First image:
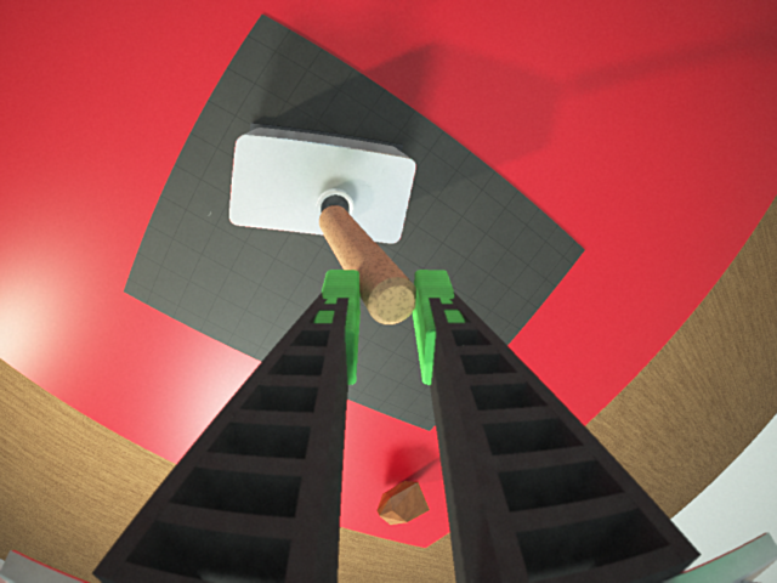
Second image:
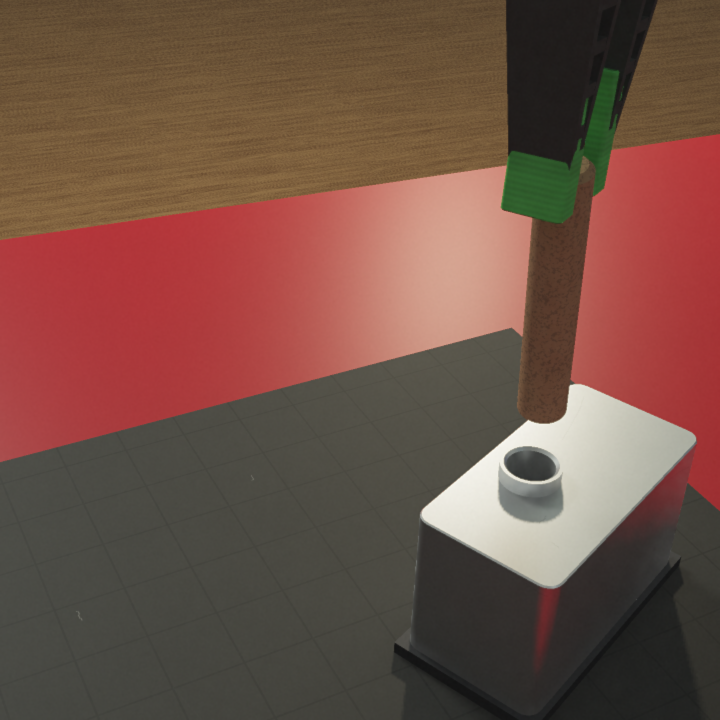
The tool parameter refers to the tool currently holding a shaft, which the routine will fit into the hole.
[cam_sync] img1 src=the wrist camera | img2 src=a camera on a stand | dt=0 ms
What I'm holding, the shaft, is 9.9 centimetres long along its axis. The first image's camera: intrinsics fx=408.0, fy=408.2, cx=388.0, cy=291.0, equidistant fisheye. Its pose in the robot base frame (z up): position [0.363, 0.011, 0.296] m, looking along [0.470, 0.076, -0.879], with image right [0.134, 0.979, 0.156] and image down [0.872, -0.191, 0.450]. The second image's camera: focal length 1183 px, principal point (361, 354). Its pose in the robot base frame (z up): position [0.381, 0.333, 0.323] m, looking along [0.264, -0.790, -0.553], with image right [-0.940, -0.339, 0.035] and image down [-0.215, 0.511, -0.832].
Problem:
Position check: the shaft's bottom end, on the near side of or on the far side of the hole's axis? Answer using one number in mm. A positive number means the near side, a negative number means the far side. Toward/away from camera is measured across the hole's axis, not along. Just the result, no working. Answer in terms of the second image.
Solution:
-1.6
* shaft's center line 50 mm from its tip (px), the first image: (356, 251)
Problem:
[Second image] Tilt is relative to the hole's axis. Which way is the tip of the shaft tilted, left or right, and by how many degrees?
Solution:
Right, 2 degrees
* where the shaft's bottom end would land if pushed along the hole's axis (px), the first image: (332, 209)
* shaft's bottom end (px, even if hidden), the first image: (333, 220)
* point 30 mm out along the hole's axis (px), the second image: (541, 393)
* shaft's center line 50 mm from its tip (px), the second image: (553, 296)
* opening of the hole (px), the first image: (335, 209)
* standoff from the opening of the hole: 21.8 mm
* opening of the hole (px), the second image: (531, 463)
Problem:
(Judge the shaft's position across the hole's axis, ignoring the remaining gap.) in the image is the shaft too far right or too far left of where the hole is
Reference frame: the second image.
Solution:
too far right
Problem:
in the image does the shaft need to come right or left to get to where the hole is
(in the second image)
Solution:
left
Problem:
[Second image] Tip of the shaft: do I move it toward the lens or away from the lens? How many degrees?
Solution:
Toward the lens, 9°
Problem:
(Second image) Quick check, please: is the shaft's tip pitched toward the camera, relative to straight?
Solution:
No
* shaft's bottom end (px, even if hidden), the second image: (541, 410)
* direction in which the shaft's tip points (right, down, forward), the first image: [-0.32, -0.42, 0.85]
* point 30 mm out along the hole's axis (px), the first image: (337, 225)
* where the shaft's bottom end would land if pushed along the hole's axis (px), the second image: (534, 461)
